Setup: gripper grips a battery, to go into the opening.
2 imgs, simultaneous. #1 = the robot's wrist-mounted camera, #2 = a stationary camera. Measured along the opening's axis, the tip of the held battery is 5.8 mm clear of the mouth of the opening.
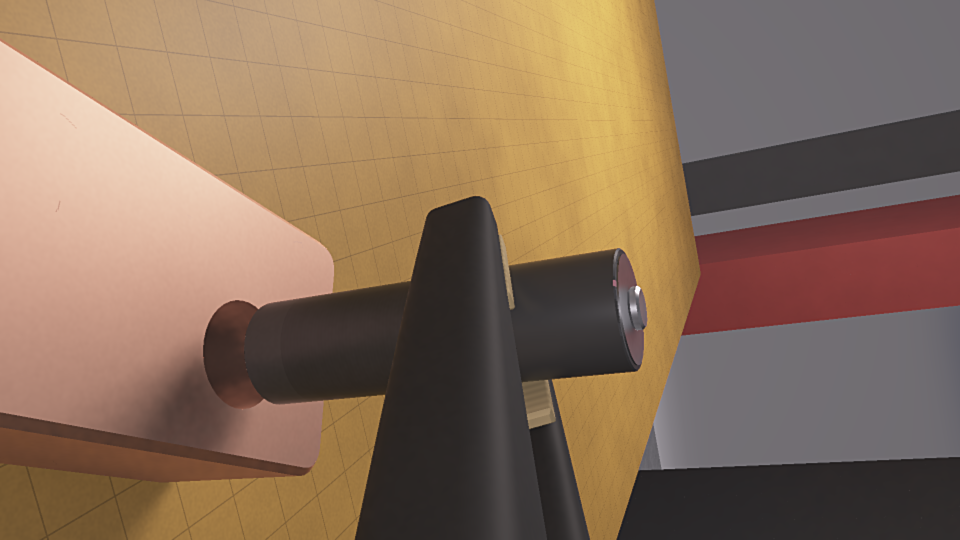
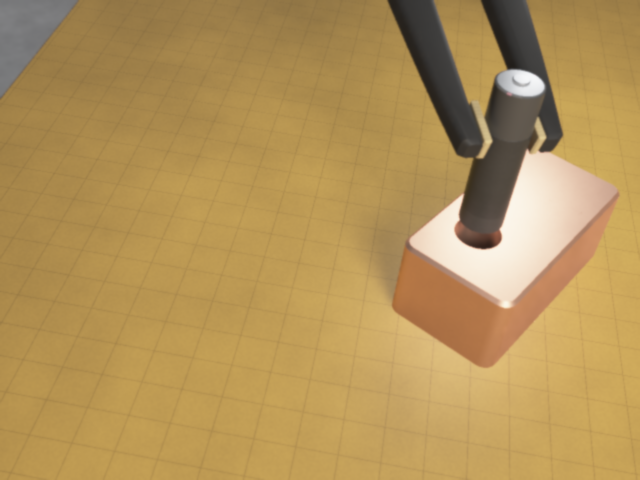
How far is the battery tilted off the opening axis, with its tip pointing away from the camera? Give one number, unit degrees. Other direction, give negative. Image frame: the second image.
0.0
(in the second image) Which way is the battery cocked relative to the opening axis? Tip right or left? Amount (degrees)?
0.0 deg
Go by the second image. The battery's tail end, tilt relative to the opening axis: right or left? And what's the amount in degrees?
0.0 deg
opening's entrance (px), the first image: (242, 354)
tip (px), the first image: (276, 353)
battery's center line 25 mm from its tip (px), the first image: (436, 333)
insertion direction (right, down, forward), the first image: [-0.92, 0.14, 0.37]
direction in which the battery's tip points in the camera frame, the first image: [-0.92, 0.14, 0.37]
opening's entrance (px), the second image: (478, 232)
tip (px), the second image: (480, 219)
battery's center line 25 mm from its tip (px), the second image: (499, 155)
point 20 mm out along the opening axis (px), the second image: (492, 184)
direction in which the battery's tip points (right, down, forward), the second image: [-0.09, 0.73, 0.68]
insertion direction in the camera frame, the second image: [-0.09, 0.73, 0.68]
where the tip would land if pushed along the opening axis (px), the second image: (476, 232)
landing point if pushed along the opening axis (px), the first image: (243, 357)
